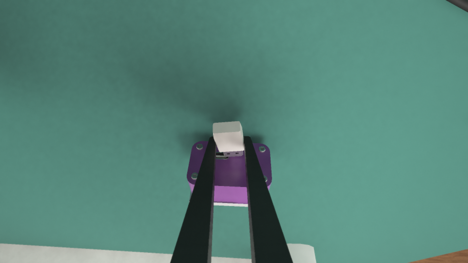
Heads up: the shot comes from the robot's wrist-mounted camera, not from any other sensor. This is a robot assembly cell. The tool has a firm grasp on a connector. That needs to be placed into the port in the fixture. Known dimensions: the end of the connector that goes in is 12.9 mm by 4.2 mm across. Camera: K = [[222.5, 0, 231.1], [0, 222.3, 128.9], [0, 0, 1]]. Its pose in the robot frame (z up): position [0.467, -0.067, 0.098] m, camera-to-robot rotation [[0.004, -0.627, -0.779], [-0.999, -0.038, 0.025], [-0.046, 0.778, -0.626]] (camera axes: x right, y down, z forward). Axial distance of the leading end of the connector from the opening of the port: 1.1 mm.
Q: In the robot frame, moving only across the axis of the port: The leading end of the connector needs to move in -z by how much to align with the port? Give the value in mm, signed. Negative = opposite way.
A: -1

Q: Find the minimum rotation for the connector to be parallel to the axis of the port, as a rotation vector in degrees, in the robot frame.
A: [0, 11, -6]

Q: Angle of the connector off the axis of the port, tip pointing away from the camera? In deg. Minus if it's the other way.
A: 10

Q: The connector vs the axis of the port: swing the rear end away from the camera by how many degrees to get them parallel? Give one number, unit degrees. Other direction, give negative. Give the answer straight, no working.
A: 10

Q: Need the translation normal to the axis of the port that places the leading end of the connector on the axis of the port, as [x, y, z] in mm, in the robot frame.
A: [0.0, 9.9, 1.3]

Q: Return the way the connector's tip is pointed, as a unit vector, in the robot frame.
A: [-0.98, -0.10, -0.18]

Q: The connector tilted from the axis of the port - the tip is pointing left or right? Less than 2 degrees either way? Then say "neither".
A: Right

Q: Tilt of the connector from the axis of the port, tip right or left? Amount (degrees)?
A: Right, 7 degrees
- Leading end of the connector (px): (233, 153)
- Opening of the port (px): (218, 155)
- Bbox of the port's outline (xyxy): [209, 152, 228, 158]
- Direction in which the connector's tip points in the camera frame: [0.11, 0.47, 0.87]
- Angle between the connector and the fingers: 70 degrees
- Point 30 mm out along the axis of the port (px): (216, 127)
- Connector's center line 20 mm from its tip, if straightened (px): (233, 135)
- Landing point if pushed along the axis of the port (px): (233, 154)
